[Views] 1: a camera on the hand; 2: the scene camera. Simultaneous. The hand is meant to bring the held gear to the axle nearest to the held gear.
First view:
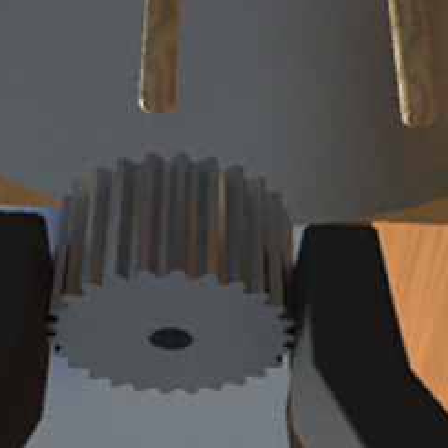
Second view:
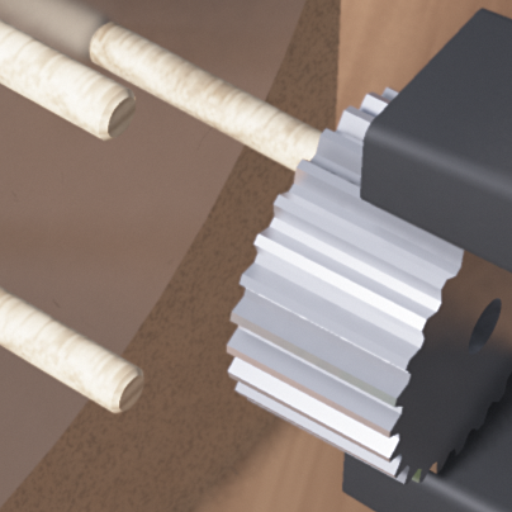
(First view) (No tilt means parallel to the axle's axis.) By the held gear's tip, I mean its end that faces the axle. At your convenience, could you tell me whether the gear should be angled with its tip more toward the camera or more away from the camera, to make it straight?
Toward
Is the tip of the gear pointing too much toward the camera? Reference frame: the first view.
No
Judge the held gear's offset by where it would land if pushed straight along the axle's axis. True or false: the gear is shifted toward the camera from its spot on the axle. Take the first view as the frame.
True
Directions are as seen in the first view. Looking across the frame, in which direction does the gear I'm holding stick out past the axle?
To the right.
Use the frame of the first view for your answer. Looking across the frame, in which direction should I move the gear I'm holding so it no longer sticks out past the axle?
To the left.
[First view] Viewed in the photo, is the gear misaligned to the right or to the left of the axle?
Right
